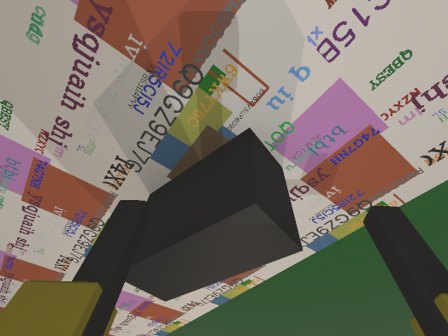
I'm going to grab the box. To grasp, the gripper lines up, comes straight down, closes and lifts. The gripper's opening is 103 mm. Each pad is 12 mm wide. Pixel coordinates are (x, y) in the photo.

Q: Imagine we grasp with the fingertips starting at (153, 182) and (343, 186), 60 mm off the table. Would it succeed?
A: No
